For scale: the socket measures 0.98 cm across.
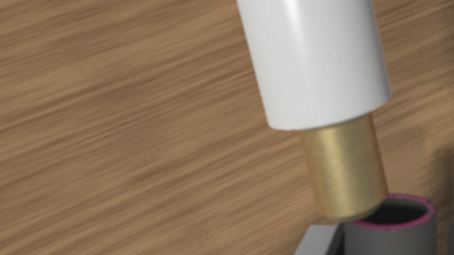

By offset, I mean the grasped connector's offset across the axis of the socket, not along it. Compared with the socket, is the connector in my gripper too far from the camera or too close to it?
It's too close to the camera.

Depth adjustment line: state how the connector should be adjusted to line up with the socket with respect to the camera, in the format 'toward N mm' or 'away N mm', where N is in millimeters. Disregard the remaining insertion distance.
away 0.9 mm

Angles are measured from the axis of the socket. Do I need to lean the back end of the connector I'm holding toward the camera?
No.

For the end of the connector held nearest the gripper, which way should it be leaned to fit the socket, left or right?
right

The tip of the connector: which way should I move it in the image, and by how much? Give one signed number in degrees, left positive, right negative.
11.4°

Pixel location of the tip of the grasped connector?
(355, 209)

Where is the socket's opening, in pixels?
(391, 210)

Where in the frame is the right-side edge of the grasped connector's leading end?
(380, 203)

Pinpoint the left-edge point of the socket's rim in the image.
(354, 212)

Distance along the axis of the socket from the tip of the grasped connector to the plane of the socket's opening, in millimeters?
0.8 mm

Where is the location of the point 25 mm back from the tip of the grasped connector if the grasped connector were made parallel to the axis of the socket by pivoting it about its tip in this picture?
(353, 17)

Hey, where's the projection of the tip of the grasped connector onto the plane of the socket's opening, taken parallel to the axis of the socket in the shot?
(355, 215)

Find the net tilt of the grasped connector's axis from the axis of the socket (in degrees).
11.5°
